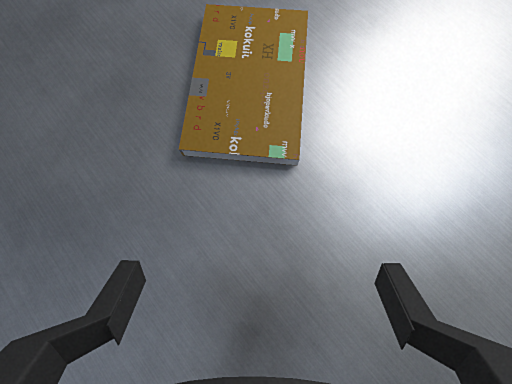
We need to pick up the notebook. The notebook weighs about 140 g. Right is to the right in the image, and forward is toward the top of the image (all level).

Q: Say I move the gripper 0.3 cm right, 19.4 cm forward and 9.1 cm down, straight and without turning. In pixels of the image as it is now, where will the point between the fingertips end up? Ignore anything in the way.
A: (262, 55)

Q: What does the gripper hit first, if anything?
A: The notebook

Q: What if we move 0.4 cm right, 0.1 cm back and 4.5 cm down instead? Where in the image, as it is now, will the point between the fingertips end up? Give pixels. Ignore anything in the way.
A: (266, 273)

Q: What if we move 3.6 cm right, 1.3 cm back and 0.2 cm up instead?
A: (347, 306)

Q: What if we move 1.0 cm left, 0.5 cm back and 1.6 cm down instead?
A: (238, 282)

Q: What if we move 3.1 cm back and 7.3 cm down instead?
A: (259, 321)

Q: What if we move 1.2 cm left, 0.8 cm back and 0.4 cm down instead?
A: (231, 291)

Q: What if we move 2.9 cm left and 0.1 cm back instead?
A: (190, 274)

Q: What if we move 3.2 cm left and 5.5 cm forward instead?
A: (193, 152)

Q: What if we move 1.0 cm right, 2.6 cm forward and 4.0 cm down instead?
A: (275, 225)
